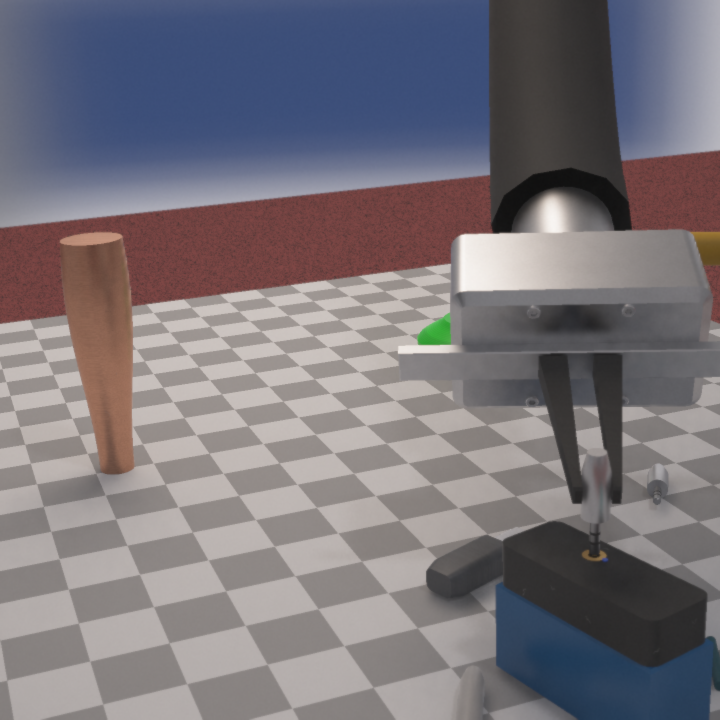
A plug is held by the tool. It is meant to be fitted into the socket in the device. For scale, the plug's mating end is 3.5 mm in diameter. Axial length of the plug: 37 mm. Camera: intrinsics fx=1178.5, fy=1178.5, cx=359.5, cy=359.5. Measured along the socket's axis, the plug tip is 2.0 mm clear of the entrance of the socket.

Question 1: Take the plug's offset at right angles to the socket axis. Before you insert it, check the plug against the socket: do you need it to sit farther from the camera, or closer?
Farther
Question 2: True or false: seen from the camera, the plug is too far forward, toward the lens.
True
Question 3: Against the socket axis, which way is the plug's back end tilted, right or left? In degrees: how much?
0°
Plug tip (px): (594, 553)
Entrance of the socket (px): (594, 555)
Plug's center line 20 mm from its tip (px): (595, 500)
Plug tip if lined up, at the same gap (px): (594, 549)
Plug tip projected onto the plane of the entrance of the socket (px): (594, 559)
